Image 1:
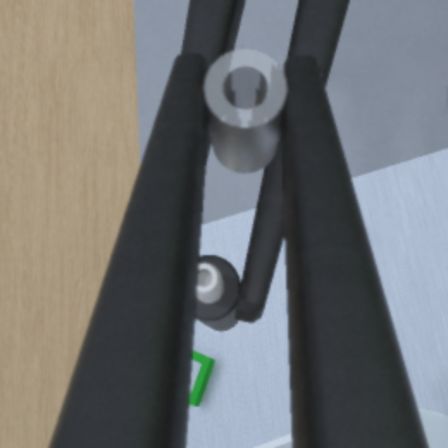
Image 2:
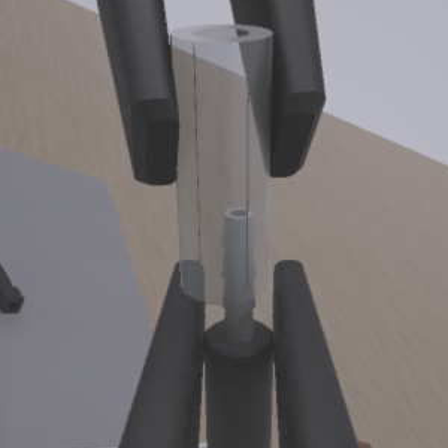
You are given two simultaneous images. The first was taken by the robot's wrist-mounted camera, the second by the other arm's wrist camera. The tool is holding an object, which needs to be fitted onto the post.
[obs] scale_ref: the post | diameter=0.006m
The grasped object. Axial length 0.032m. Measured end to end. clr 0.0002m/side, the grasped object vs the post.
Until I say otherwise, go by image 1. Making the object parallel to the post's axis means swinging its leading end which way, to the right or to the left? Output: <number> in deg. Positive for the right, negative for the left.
0
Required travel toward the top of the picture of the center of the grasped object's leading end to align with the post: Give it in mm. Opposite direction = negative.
-23.5
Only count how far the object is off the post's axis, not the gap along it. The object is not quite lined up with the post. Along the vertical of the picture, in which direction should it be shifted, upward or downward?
Downward
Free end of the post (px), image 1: [203, 277]
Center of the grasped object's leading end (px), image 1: [244, 141]
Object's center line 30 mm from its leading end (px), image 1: [245, 92]
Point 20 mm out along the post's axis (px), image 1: [197, 266]
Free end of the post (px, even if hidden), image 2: [238, 213]
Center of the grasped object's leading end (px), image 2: [224, 284]
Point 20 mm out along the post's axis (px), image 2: [238, 90]
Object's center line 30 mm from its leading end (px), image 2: [221, 53]
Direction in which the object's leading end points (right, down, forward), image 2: [0.00, 0.88, 0.48]
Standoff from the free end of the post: 0.2 mm
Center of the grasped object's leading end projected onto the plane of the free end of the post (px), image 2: [224, 285]
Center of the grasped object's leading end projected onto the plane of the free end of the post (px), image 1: [244, 142]
